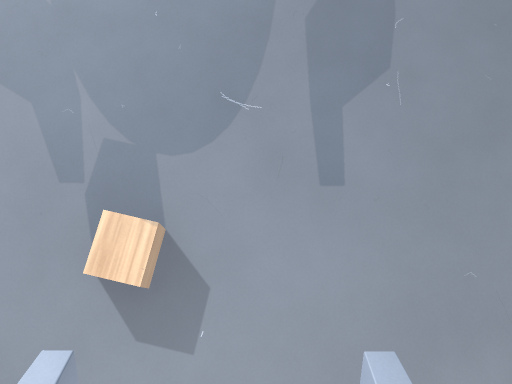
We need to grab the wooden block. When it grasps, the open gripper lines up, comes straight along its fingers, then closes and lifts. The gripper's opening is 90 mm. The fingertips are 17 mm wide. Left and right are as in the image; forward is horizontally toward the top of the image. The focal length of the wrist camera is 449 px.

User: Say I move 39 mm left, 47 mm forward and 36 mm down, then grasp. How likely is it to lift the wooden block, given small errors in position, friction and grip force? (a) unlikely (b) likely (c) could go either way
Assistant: b

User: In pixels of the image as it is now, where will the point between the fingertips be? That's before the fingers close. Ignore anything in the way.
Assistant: (132, 240)

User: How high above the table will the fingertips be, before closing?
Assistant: 6 mm

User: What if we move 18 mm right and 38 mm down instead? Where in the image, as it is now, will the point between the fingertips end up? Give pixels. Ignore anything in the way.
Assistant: (270, 358)

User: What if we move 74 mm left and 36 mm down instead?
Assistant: (36, 359)
